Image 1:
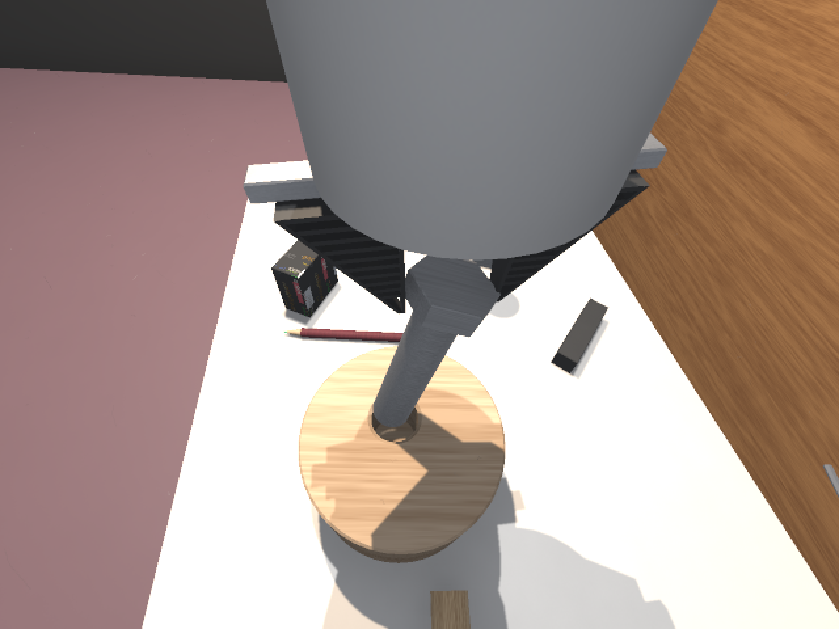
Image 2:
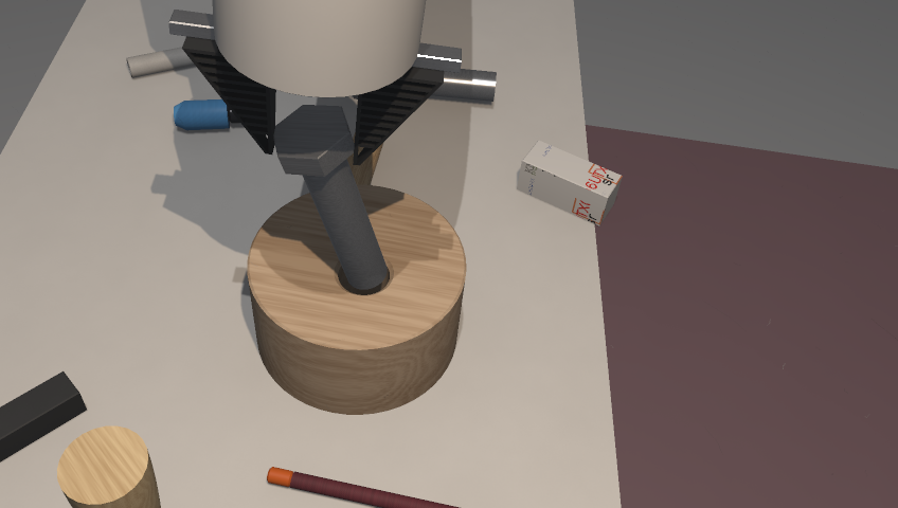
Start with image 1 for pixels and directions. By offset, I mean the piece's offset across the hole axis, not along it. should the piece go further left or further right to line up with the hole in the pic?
further right
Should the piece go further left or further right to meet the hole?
right
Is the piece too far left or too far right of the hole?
left
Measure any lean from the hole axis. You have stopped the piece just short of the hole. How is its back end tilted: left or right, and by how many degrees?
Right, 13.6°
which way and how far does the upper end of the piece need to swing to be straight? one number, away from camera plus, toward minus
-4.9°
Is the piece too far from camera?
Yes
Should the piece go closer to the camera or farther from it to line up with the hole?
Closer
